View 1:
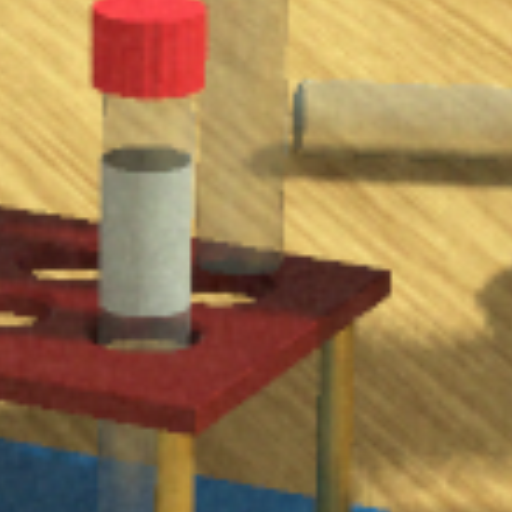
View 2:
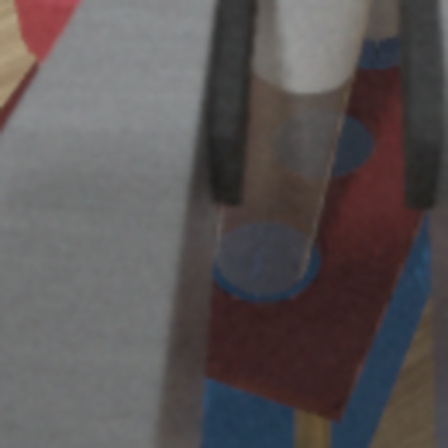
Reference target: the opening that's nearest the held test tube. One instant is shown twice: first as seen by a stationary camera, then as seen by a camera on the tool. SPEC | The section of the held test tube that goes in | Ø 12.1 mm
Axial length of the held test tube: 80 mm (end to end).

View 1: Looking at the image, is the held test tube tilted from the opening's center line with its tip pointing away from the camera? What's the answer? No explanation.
No
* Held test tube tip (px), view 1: [238, 266]
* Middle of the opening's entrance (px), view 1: [215, 284]
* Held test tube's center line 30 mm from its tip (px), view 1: [243, 49]
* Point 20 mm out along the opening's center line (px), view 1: [217, 143]
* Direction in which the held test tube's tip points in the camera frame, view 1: [-0.02, 1.00, 0.07]
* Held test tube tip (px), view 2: [260, 259]
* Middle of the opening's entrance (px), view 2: [263, 250]
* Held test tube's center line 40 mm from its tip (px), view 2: [301, 47]
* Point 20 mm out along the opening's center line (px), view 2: [259, 157]
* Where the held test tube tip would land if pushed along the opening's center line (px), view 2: [260, 270]
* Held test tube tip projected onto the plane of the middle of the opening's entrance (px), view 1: [238, 285]
